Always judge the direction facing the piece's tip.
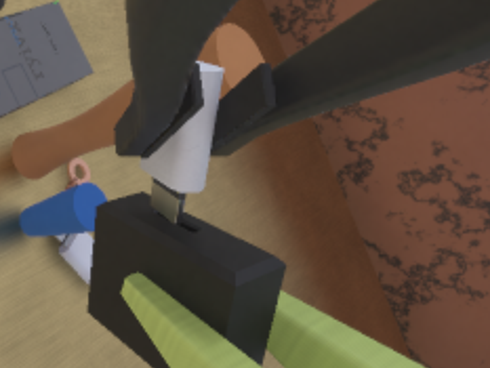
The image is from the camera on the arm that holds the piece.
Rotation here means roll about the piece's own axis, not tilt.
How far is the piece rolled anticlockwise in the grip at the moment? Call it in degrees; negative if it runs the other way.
-14.5

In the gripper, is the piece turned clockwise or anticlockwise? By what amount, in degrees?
clockwise, 14.5°
